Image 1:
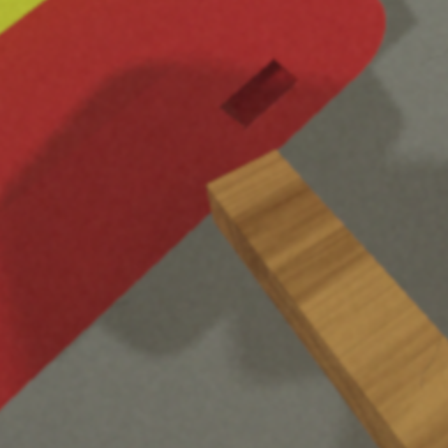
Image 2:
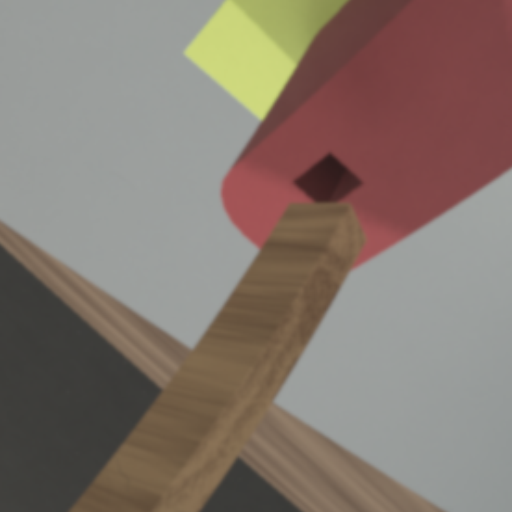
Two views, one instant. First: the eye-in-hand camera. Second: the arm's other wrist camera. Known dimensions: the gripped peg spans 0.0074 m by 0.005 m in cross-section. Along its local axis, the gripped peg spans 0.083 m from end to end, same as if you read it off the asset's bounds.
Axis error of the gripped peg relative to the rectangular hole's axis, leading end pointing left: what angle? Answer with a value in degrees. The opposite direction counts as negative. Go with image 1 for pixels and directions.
5
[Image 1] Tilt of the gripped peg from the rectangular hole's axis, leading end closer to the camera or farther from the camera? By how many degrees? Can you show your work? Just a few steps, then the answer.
If it were straight, the gripped peg would be seen about 45° from end-on
It's seen about 44° from end-on
Its tail end leans 45 - 44 = 1° closer to the camera, so its leading end points farther from the camera
Answer: farther, 1°
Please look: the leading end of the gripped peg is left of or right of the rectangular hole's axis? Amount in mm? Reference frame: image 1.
left, 6.2 mm
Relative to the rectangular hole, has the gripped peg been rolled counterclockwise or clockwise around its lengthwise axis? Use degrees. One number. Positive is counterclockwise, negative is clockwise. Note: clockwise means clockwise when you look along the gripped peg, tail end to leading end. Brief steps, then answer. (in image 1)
Across its leading end, its midline runs from (210, 203) to (278, 167)
Matched to the rectangular hole, that would run from (217, 214) to (272, 157)
So it's rolled about 29° clockwise
Answer: -29
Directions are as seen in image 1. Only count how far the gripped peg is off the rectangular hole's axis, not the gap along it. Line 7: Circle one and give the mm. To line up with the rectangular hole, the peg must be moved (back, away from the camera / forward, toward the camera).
Forward, toward the camera, 1.3 mm
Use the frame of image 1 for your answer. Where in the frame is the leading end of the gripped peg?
(245, 185)
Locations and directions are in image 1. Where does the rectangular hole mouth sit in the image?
(260, 94)
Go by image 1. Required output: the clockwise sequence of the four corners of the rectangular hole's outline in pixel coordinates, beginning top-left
(219, 107), (274, 59), (298, 81), (246, 129)
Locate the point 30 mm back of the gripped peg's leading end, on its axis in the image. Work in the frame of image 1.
(397, 371)
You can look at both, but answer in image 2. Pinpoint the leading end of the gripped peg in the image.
(328, 221)
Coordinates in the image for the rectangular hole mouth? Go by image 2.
(326, 183)
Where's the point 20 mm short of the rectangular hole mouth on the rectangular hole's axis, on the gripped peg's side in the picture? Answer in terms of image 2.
(251, 314)
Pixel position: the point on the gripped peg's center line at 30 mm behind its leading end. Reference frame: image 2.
(168, 467)
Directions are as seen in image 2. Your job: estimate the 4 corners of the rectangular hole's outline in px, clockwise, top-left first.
(291, 182), (329, 152), (363, 183), (324, 211)
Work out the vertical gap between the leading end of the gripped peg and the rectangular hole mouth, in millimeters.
9.8 mm
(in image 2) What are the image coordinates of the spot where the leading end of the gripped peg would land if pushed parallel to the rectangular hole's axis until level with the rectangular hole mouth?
(360, 158)
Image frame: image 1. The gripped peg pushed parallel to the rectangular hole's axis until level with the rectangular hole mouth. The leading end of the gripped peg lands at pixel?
(214, 134)
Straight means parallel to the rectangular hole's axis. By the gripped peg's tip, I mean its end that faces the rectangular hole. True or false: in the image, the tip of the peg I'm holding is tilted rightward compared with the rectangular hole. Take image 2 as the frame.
True
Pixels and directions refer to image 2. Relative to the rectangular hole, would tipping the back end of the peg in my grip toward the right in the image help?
Yes
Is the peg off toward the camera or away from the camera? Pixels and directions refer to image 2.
toward the camera
